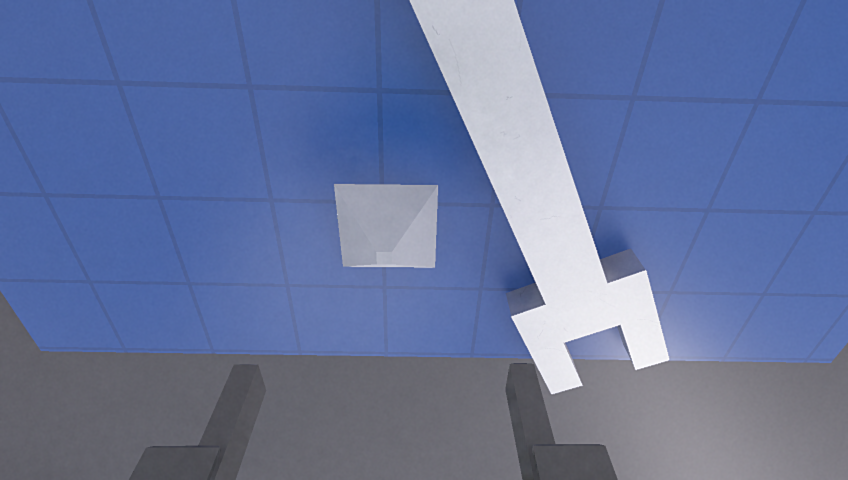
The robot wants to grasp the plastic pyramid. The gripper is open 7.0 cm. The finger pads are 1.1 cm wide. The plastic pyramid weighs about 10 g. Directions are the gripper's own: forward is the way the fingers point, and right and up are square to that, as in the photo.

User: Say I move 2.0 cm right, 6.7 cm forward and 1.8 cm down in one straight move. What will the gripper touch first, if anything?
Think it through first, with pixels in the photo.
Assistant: Path of the gripper's tip: (385, 372) to (441, 275)
Height above the table: 6.2 cm to -0.5 cm
After 5.3 cm, a finger hits the wrench at (538, 286).
Answer: The wrench
